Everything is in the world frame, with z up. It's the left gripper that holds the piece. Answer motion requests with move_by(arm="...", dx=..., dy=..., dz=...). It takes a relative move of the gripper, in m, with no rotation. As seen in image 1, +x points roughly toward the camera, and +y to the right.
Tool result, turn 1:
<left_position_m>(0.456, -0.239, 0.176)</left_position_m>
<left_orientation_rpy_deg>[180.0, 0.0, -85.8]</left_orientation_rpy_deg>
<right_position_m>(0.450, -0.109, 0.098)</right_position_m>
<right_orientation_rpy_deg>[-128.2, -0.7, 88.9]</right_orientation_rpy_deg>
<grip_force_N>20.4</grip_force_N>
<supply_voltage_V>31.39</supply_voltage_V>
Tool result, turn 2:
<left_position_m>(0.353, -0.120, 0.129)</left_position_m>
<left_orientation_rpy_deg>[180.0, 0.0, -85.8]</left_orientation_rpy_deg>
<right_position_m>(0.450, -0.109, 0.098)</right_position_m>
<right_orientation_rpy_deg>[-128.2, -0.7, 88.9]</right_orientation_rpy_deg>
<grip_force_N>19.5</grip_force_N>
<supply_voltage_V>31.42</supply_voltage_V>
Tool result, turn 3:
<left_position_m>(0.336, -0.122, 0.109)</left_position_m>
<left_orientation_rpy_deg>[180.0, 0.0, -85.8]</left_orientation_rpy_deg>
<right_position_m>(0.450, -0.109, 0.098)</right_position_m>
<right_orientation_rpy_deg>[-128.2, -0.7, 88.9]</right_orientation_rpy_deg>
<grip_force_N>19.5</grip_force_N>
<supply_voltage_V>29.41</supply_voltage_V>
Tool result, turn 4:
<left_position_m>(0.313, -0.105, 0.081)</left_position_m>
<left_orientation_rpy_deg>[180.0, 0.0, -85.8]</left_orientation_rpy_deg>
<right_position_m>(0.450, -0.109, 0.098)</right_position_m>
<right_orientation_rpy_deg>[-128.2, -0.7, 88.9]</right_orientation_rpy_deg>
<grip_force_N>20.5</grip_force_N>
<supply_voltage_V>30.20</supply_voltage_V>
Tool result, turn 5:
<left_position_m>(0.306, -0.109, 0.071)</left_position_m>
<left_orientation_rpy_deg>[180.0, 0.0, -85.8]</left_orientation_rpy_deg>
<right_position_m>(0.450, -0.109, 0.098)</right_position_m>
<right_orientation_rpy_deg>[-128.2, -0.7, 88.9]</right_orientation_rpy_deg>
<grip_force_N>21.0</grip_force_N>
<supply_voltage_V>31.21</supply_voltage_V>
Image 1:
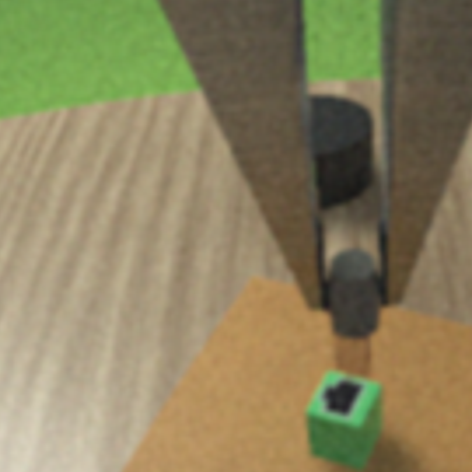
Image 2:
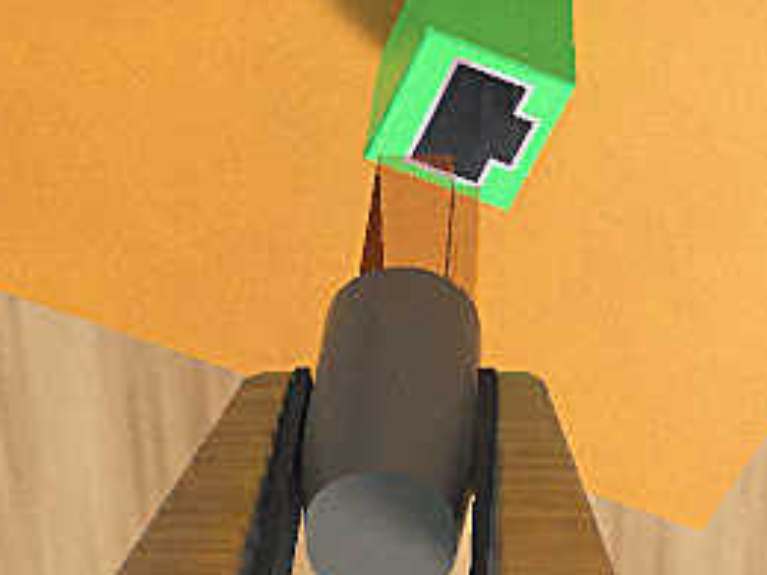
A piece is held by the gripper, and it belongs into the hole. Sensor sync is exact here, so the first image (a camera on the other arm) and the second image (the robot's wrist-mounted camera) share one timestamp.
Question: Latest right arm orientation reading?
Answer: [-128.2, -0.7, 88.9]
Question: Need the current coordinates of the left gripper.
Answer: (0.306, -0.109, 0.071)
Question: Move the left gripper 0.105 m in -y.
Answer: move_by(arm="left", dx=0.000, dy=-0.105, dz=0.000)
